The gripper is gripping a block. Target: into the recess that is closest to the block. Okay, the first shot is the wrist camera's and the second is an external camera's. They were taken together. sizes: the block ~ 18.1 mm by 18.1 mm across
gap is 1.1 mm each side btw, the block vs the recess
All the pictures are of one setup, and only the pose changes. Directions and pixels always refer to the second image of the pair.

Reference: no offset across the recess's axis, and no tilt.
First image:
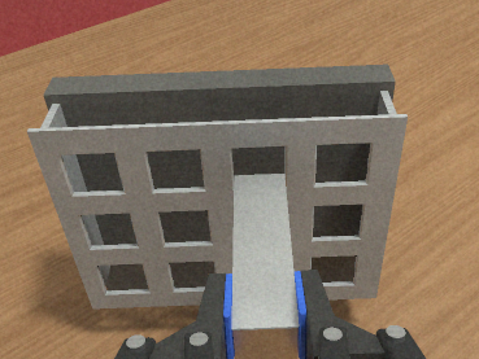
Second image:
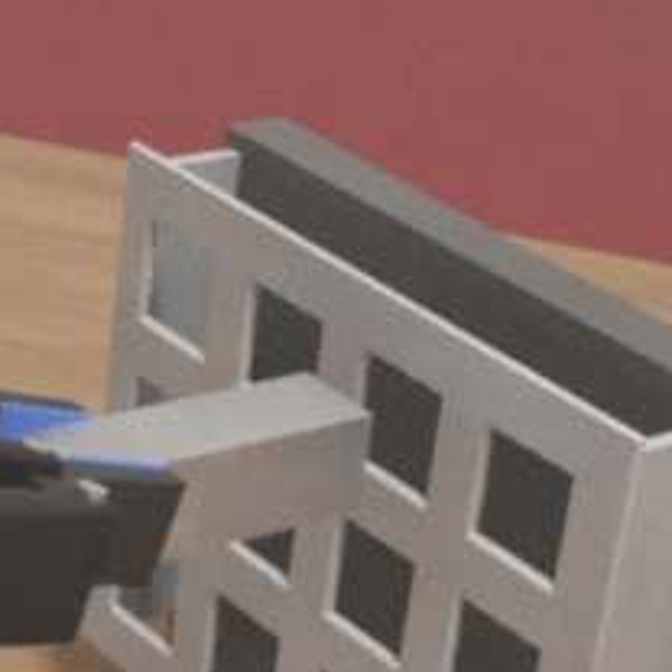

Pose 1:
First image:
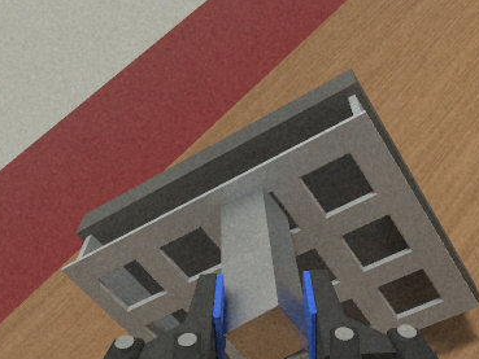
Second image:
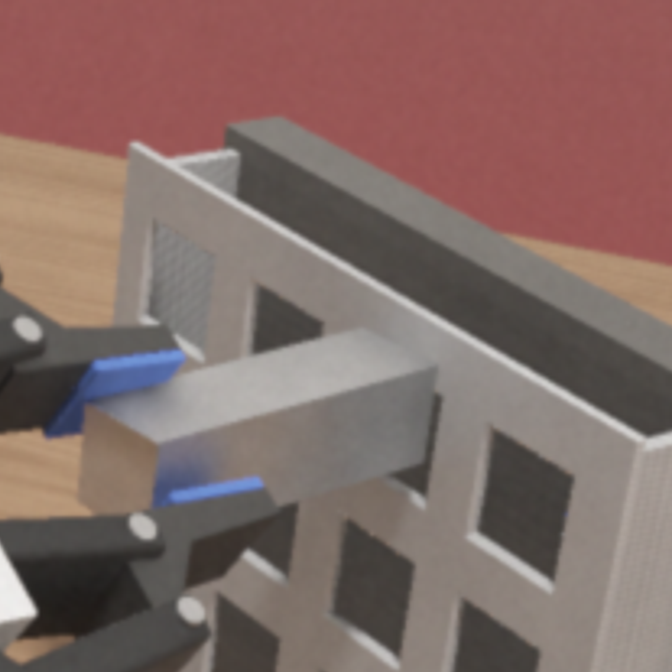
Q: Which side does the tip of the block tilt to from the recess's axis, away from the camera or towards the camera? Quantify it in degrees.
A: Away, 5 degrees
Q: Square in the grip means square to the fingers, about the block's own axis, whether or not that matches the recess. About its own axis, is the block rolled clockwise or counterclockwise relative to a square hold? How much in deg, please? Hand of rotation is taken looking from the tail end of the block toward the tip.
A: Counterclockwise, 31 degrees
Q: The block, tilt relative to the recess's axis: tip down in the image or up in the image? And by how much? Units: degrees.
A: Up, 2 degrees
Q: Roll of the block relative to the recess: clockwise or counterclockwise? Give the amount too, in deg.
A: Counterclockwise, 1 degree
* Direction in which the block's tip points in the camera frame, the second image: [0.77, -0.24, 0.60]

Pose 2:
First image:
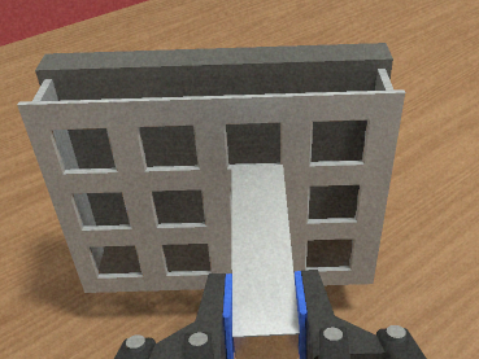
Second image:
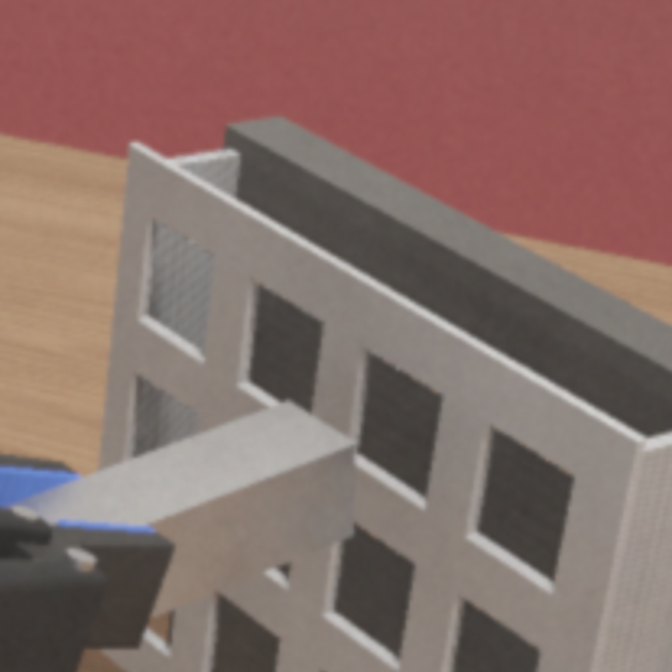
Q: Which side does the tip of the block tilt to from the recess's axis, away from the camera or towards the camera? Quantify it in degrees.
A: Towards, 3 degrees
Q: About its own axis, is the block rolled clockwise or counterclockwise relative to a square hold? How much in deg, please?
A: 0 degrees
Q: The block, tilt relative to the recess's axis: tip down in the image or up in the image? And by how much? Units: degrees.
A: Up, 6 degrees
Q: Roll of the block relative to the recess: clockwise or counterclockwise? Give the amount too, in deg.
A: 0 degrees
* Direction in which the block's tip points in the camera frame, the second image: [0.82, -0.32, 0.47]
